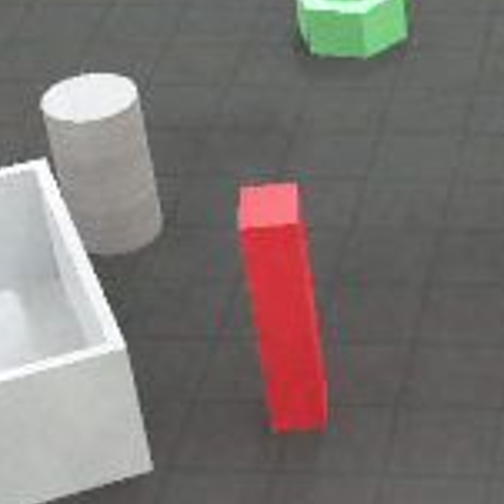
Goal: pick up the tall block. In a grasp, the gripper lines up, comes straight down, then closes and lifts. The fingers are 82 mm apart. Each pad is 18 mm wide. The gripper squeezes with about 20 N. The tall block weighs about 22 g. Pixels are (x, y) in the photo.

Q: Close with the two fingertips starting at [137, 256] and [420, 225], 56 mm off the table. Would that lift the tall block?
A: Yes.
